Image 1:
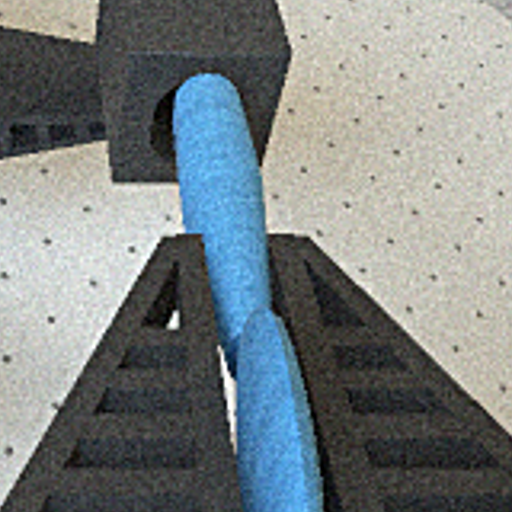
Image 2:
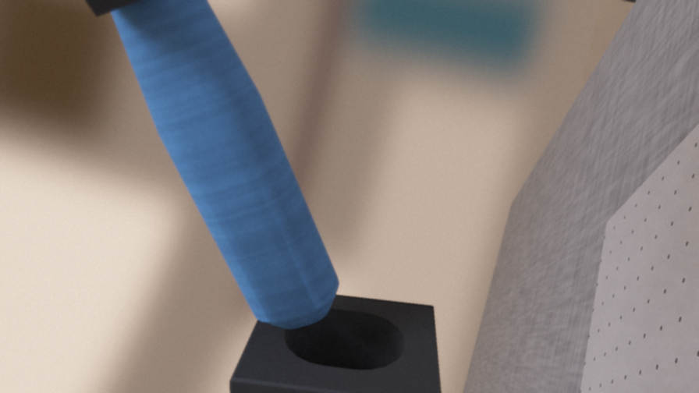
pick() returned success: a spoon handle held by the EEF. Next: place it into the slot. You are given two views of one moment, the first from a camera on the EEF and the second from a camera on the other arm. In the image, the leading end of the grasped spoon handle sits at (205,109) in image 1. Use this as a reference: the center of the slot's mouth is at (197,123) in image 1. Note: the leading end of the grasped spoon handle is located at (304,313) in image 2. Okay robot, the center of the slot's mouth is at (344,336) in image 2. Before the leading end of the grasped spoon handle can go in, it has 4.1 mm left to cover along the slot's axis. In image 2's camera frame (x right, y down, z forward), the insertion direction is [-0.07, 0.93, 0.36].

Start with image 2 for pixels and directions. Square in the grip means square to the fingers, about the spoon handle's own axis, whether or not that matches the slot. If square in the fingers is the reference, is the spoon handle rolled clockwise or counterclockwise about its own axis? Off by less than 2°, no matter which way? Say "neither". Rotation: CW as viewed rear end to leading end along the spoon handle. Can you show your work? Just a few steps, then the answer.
Across its leading end, its midline runs from (279,320) to (329,306)
Square in the fingers, that would run from (279,320) to (329,306)
So it's rolled about 0°
So: neither
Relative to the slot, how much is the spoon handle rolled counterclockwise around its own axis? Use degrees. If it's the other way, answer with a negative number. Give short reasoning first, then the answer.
Across its leading end, its midline runs from (279,320) to (329,306)
Matched to the slot, that would run from (279,318) to (329,307)
So it's rolled about 5° counterclockwise
So: 5
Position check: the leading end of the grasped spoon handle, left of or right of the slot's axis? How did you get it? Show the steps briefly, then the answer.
Leading end at (304,313), slot at (344,336)
Gap along the axis ≈ 4.1 mm
Pushed straight in, it lands at (303,333)
Its miss has a component of 41.5 px left
Scale that way ≈ 5.69 px/mm
Offset = 41.5 / 5.69 = 7.3 mm
So: left
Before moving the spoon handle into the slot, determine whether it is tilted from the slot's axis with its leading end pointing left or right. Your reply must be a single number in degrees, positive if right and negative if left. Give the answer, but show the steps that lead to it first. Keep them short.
Leading end at (304,313)
50 mm back along its center line: (170,31)
If it were straight, that would be at (319,8)
The difference has a component of 143.1 px left
At about 7.35 px/mm, that's 143.1 / 7.35 = 19.5 mm
Its rear end leans asin(19.5 / 50) = 23° that way, so its leading end points right
So: 23
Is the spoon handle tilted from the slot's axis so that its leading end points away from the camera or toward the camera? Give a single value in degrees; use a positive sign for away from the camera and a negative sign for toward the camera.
6
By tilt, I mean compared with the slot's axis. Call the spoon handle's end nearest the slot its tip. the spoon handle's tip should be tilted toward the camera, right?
yes
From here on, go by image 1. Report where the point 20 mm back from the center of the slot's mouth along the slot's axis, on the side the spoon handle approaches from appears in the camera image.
(215,207)
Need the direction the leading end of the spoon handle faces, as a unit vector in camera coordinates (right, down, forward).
[0.00, -0.42, 0.91]
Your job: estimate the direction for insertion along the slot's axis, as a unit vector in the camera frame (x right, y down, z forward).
[-0.10, -0.74, 0.67]
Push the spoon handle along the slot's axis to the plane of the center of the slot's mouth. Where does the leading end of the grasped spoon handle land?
(201,93)
